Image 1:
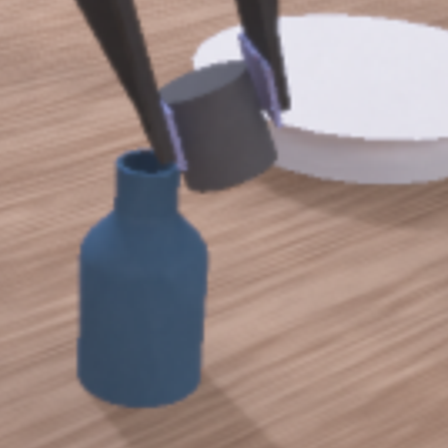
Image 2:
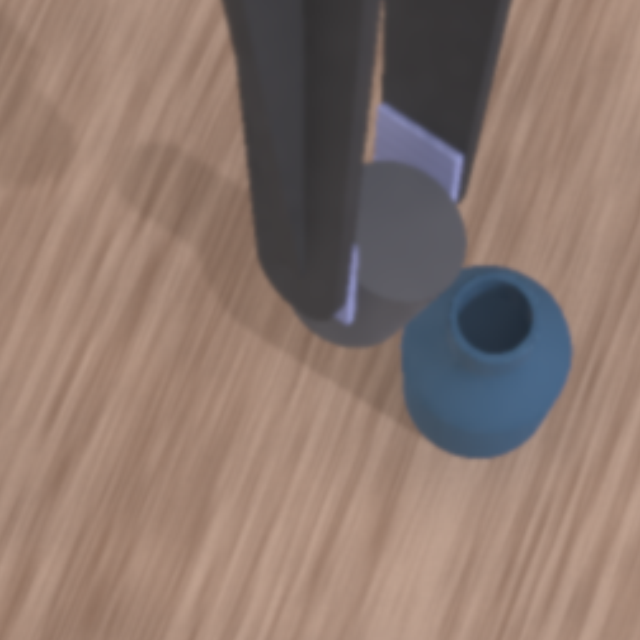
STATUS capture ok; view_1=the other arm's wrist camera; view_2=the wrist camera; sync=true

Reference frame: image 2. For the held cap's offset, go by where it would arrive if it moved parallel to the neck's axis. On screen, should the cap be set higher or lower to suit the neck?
lower
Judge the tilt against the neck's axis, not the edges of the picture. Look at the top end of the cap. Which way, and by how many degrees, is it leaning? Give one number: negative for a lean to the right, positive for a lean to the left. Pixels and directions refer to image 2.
-22°
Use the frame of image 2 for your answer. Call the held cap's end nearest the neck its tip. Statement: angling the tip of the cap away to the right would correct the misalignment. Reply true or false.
true
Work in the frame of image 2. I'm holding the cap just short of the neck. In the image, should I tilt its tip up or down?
Up
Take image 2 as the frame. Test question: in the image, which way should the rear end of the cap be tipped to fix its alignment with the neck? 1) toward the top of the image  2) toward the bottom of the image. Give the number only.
2
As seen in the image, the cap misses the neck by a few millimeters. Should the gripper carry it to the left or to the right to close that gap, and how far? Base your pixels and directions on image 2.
To the right, 20.3 mm
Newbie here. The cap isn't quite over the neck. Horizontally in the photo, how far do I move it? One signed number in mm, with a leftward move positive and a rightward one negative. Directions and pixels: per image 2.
-20.3 mm
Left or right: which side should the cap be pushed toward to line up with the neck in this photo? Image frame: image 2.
right
